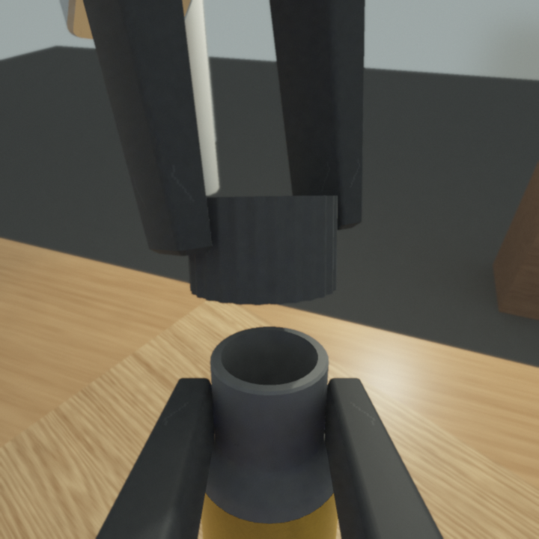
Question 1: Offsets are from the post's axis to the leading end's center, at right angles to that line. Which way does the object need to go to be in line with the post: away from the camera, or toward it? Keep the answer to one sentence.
It needs to go toward the camera.
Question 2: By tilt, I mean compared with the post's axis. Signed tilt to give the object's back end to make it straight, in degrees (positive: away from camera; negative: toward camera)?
-12°
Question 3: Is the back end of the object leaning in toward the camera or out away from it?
away
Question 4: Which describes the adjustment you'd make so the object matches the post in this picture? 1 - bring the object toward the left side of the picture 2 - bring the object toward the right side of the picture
2
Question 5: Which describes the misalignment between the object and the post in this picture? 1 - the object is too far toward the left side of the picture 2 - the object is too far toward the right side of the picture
1
